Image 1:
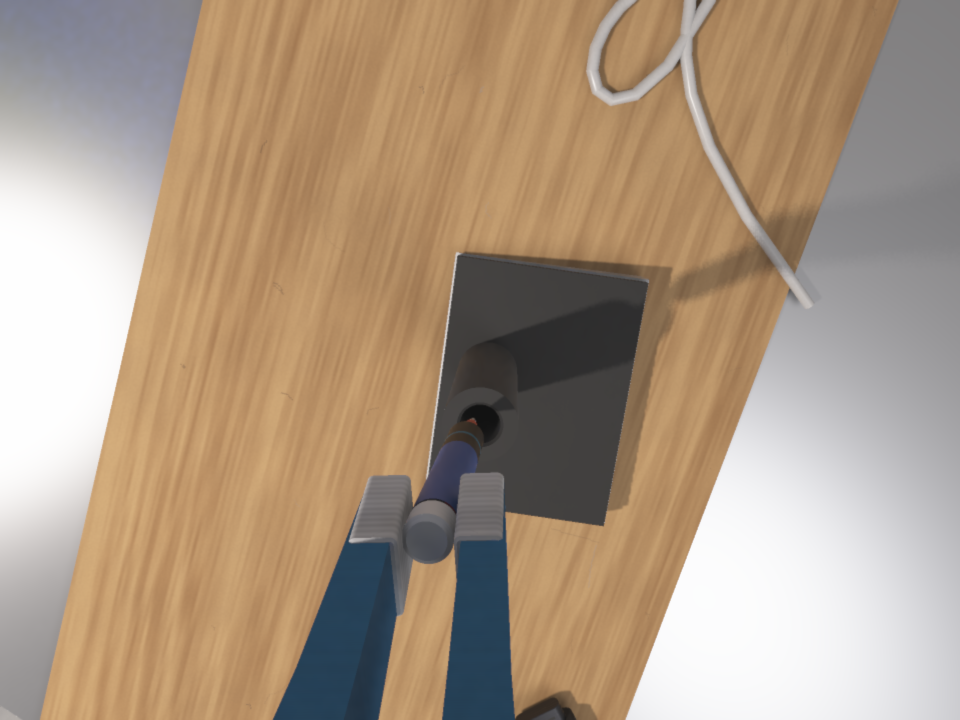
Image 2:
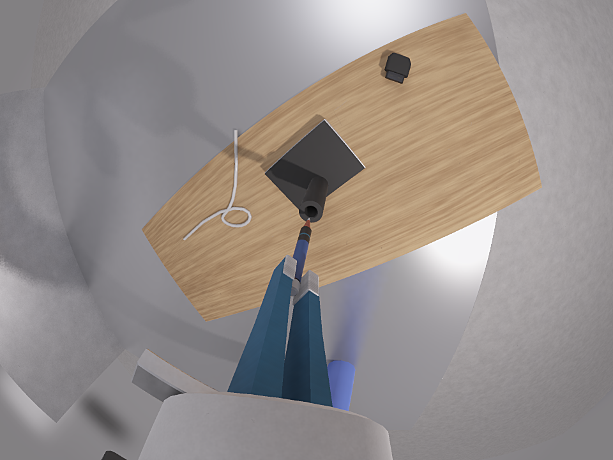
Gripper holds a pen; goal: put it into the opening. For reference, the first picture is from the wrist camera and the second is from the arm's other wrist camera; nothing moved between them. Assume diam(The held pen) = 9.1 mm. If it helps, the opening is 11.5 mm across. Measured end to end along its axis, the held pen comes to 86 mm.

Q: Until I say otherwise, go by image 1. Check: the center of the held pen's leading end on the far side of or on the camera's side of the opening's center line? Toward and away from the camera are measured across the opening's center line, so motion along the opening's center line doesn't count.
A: Camera's side

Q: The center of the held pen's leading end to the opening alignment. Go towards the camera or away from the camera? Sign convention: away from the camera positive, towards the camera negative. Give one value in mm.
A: 2.7
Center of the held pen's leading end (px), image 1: (473, 419)
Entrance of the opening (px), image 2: (310, 212)
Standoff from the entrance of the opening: 5.4 mm
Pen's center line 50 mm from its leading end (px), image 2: (300, 254)
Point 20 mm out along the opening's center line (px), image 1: (477, 446)
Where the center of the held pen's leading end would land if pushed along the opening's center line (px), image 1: (474, 414)
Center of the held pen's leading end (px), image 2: (309, 218)
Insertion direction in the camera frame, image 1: [0.05, -0.20, 0.98]
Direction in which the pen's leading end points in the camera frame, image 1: [0.09, -0.17, 0.98]
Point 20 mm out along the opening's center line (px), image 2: (307, 222)
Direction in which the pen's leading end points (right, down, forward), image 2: [0.14, -0.55, 0.83]
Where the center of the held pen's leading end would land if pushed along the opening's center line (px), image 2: (310, 215)

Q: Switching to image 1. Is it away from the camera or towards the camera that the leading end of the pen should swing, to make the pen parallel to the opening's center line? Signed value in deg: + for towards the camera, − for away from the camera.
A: 2

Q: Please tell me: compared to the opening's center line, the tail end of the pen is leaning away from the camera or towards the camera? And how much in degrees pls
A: Towards, 2 degrees
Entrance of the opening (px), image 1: (480, 424)

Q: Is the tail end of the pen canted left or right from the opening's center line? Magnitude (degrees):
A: Left, 3 degrees
